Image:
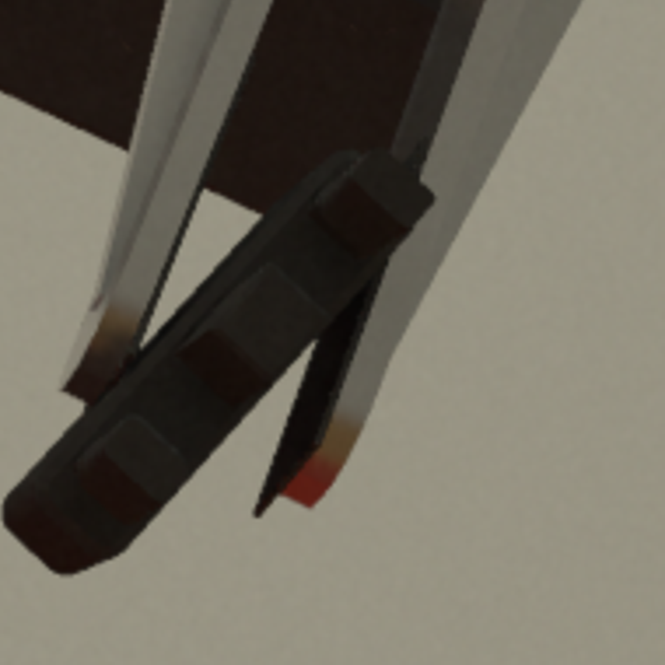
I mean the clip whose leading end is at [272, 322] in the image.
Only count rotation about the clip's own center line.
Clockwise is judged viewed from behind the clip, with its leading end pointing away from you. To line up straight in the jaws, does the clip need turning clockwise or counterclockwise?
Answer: clockwise
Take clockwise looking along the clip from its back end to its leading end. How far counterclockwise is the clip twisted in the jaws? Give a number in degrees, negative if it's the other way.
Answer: 18
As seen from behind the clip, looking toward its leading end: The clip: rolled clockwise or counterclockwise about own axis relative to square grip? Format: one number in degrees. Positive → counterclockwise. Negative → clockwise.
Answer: 18
